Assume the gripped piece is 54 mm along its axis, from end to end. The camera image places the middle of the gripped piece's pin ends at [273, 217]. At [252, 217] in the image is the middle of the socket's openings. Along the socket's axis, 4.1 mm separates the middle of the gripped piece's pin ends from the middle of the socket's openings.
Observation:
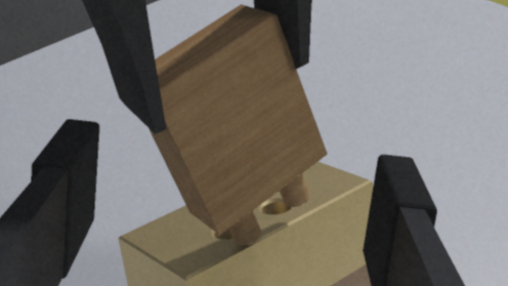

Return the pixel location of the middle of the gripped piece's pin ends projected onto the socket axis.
[250, 204]
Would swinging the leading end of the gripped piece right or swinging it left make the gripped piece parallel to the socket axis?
Left
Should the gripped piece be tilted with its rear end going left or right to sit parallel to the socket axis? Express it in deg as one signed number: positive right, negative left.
13
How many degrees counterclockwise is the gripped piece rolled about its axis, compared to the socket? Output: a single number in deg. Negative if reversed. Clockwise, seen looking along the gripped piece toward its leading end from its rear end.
-7
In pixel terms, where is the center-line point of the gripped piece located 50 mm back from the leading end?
[206, 60]
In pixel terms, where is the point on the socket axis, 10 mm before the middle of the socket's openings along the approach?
[248, 185]
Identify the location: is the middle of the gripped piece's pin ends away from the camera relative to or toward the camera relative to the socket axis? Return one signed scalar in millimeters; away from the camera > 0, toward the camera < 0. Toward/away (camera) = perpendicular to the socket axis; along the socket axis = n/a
-9.0
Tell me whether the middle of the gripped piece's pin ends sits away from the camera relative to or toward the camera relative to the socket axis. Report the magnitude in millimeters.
Toward, 9.0 mm
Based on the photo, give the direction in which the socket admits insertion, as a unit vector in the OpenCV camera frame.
[0.14, 0.93, 0.34]
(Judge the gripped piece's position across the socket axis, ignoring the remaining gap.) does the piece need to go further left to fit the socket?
yes
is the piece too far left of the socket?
no
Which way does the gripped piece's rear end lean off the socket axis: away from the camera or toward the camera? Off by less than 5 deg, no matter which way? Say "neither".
Toward
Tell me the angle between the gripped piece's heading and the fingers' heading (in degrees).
15 deg
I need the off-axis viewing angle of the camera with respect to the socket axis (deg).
62 deg
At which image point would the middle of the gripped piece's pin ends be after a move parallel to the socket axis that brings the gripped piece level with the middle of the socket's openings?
[275, 231]
